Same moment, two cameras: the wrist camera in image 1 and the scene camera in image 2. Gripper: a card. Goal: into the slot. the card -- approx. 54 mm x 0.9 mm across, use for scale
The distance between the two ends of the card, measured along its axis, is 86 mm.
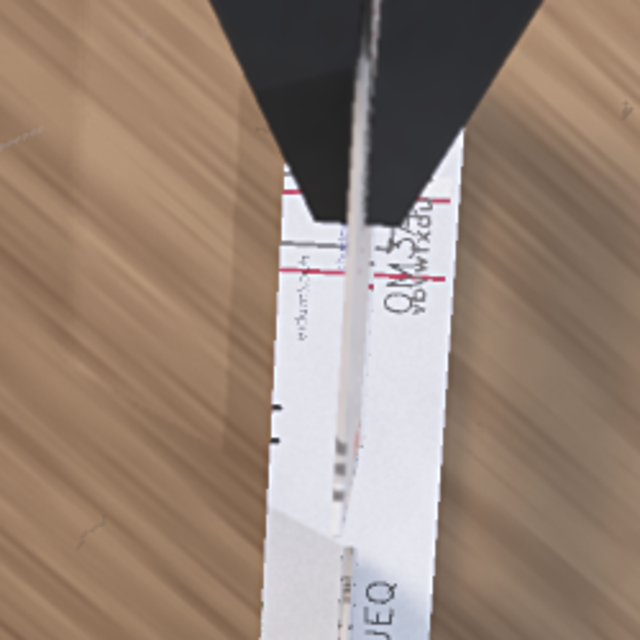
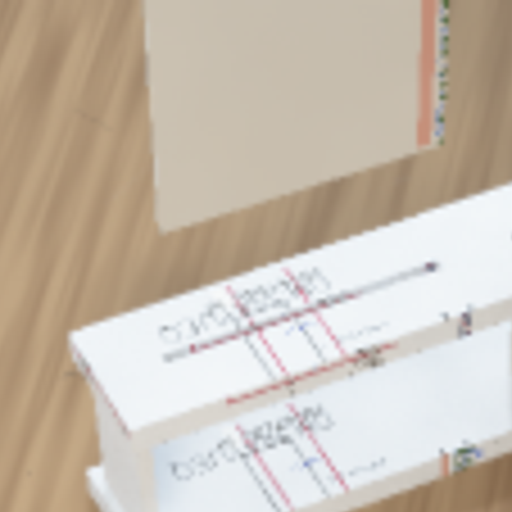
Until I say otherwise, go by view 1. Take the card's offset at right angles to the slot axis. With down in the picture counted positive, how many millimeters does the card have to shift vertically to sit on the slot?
-1 mm

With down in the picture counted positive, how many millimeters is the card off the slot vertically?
1 mm
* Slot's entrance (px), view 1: [367, 263]
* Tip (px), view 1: [367, 253]
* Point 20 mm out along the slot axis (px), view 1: [367, 253]
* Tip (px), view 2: [303, 188]
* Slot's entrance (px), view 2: [303, 310]
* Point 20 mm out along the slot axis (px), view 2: [300, 223]
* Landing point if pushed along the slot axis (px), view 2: [307, 309]
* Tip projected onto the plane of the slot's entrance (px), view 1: [366, 267]
